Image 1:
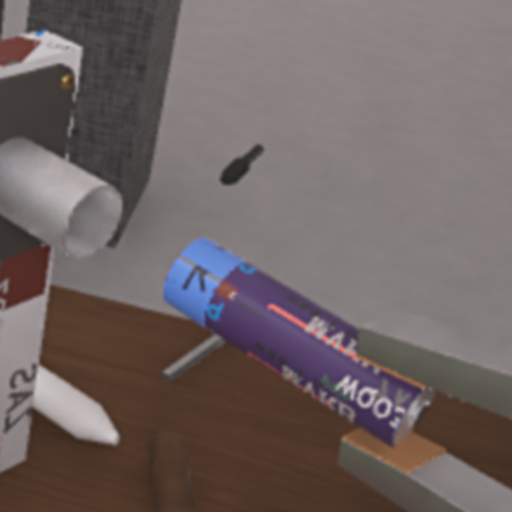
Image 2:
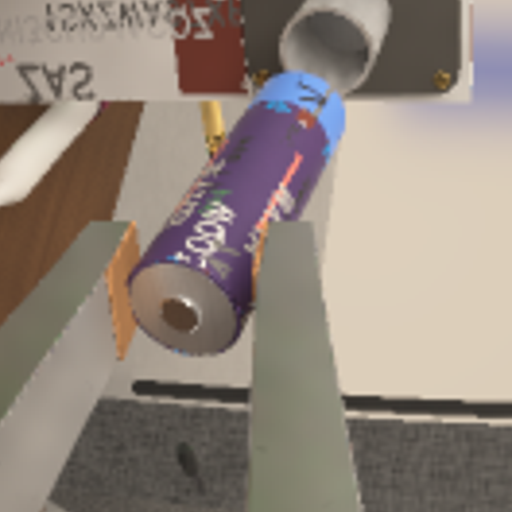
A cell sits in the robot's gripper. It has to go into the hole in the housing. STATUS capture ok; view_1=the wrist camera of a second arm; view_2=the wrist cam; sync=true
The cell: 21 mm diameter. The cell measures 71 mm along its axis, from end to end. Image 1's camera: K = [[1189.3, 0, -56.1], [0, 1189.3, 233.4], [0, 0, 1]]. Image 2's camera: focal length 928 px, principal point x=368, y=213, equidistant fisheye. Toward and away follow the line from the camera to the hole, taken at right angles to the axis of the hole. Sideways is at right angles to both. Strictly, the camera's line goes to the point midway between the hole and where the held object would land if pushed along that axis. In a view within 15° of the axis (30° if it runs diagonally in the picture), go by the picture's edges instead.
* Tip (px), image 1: x=186, y=270
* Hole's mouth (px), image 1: x=92, y=223
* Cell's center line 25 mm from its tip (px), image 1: x=262, y=317
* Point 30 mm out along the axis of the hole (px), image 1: x=169, y=269
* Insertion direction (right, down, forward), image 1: [-0.63, -0.43, 0.65]
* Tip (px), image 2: x=300, y=113
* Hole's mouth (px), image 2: x=326, y=52
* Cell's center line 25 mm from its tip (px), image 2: x=266, y=170
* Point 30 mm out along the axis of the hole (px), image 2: x=302, y=93
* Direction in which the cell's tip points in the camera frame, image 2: [0.22, -0.55, 0.81]
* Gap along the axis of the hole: 33 mm
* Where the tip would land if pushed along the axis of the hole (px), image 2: x=326, y=66
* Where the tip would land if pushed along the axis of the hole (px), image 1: x=101, y=220

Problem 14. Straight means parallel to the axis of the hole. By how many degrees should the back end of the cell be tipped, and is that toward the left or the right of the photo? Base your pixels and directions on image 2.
2°, toward the right.

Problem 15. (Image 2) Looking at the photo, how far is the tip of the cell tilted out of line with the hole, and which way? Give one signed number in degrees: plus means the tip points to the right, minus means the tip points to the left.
2°

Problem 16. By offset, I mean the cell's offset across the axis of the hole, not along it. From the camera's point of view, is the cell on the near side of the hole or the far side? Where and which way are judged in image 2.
The far side.

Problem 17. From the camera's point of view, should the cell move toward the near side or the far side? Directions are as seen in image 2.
Toward the near side.

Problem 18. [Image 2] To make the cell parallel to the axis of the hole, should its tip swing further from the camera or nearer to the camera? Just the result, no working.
Further

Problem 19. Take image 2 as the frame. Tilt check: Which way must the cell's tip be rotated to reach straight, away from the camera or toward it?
The tip must be rotated 8° away from the camera.
